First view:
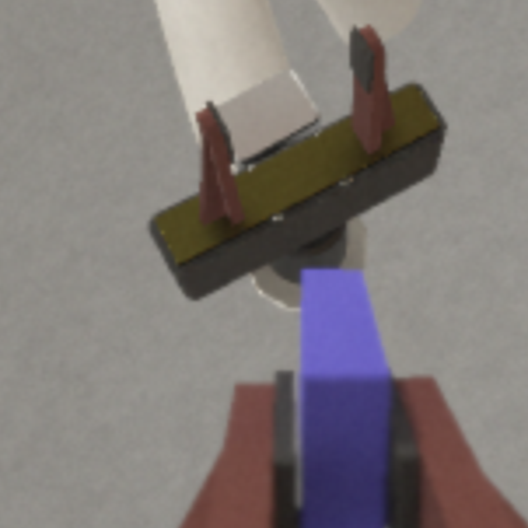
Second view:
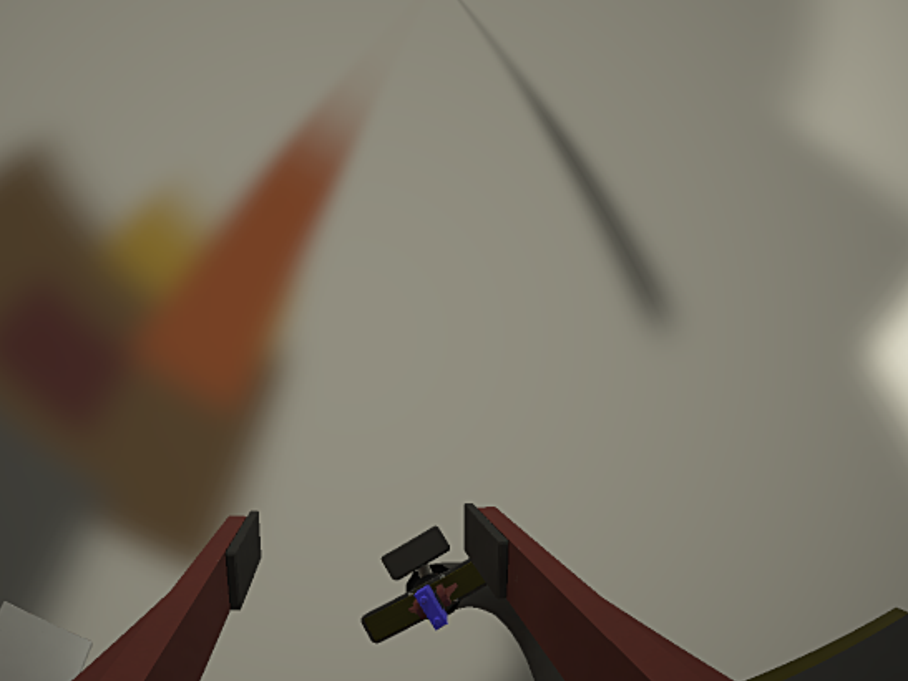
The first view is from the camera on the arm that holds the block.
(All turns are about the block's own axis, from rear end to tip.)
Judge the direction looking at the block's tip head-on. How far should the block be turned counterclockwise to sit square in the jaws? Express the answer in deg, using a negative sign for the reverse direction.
-2
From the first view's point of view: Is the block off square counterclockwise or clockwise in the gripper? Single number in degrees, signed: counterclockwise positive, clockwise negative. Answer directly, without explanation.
-2
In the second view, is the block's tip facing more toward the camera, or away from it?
Toward
